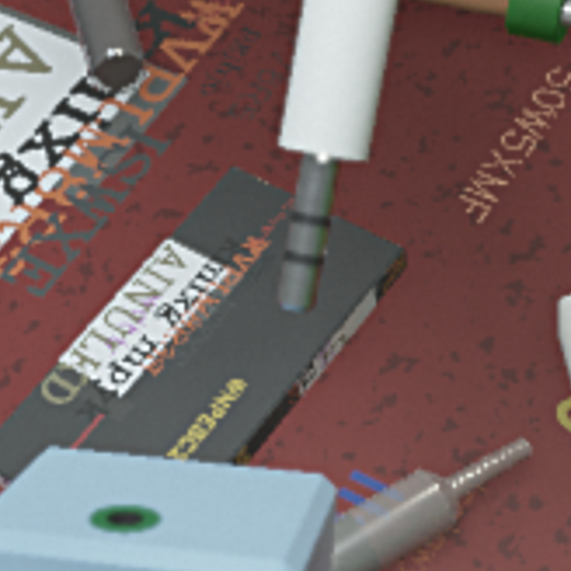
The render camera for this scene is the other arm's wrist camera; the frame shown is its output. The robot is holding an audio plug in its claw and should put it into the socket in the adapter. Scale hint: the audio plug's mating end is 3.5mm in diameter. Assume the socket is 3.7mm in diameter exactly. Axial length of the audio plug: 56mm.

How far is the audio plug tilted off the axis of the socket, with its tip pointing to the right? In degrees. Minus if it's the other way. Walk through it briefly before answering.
Tip at [294, 309]
20 mm back along its center line: [335, 84]
If it were straight, that would be at [303, 81]
The difference has a component of 34.3 px to the right
At about 11.57 px/mm, that's 34.3 / 11.57 = 3.0 mm
Its back end leans asin(3.0 / 20) = 9° that way, so its tip points to the left
=> -9
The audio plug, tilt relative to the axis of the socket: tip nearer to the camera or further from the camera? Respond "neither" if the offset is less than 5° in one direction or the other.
Nearer
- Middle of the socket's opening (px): [125, 518]
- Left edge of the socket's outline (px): [105, 518]
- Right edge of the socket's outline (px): [144, 519]
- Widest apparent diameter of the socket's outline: 39 px
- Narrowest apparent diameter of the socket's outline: 15 px
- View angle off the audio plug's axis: 83°
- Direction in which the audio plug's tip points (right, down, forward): [-0.17, 0.96, 0.22]
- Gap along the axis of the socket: 20.3 mm
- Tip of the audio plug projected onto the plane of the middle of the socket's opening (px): [286, 516]
